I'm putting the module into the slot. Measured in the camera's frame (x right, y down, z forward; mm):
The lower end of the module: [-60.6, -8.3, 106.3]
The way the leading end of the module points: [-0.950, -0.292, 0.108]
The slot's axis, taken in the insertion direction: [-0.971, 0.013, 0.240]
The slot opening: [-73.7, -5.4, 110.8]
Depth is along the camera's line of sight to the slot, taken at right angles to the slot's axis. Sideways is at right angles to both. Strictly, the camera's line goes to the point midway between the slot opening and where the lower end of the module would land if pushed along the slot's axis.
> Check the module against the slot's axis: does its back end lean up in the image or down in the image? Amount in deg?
Down, 18.3°

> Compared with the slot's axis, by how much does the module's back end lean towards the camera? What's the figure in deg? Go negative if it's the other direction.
-5.8

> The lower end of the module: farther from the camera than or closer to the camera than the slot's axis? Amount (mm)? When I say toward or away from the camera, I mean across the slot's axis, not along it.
Closer, 1 mm

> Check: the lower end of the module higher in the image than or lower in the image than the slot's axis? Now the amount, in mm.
Higher, 3 mm
